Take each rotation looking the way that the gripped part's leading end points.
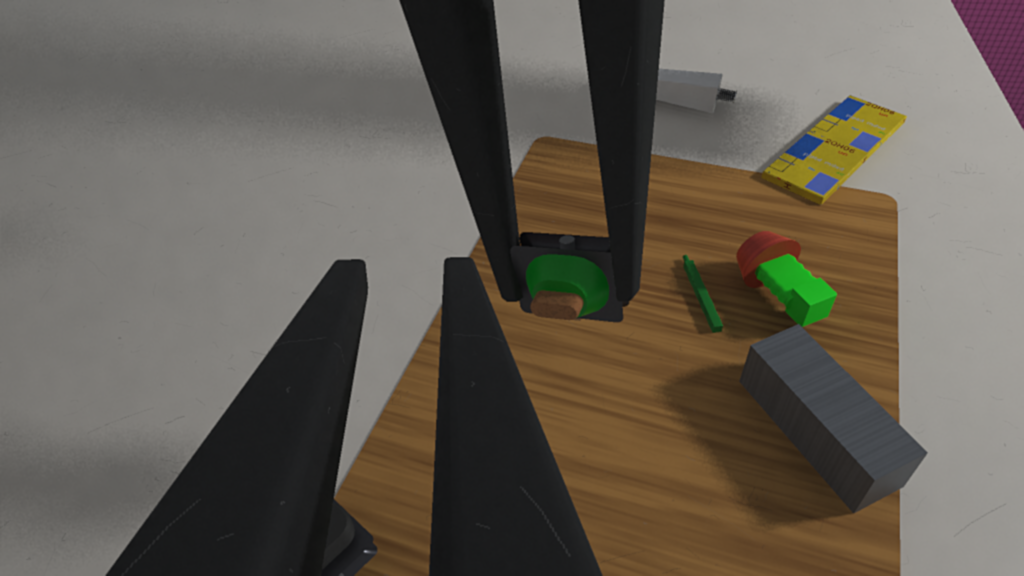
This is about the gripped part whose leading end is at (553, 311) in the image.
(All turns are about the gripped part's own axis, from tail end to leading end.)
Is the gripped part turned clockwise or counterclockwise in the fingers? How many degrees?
Counterclockwise, 6.9°
